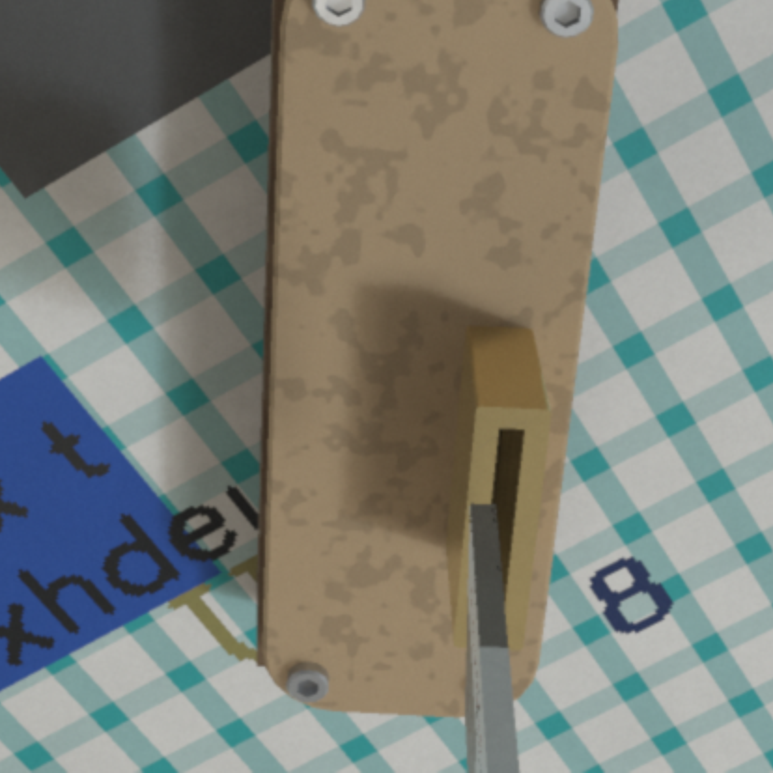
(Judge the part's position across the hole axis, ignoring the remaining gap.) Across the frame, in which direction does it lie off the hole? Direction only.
left
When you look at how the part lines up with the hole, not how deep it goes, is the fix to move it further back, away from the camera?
Yes
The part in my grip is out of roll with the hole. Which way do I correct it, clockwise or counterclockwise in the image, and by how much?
Clockwise, by 4°.
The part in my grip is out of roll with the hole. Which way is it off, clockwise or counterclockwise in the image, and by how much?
Counterclockwise, by 4°.
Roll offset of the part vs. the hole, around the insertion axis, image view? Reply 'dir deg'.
ccw 4
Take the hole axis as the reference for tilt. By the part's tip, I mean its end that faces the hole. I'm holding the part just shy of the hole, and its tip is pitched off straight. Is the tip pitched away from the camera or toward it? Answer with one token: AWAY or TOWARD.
TOWARD
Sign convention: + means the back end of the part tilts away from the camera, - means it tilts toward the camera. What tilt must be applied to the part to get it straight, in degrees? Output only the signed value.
-3
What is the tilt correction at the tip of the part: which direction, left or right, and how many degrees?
Left, 2°
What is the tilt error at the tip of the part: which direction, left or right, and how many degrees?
Right, 2°
